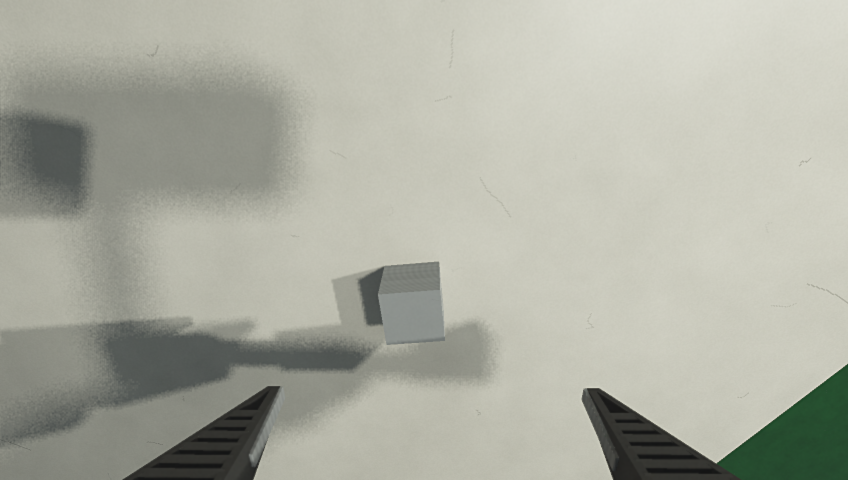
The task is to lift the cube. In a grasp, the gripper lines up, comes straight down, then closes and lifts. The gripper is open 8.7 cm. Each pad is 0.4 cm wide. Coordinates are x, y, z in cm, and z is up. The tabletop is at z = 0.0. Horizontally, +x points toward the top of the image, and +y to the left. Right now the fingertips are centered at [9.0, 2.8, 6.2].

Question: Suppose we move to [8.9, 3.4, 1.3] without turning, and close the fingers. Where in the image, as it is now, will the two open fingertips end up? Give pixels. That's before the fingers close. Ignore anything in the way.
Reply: [309, 304] and [525, 304]

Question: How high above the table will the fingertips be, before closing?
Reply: 1.3 cm

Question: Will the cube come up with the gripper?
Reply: Yes

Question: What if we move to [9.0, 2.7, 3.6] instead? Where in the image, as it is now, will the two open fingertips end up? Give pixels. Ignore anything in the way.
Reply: [311, 336] and [559, 337]

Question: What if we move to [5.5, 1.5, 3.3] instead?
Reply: [353, 404] and [575, 406]

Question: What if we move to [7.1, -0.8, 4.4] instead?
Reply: [412, 396] and [661, 398]
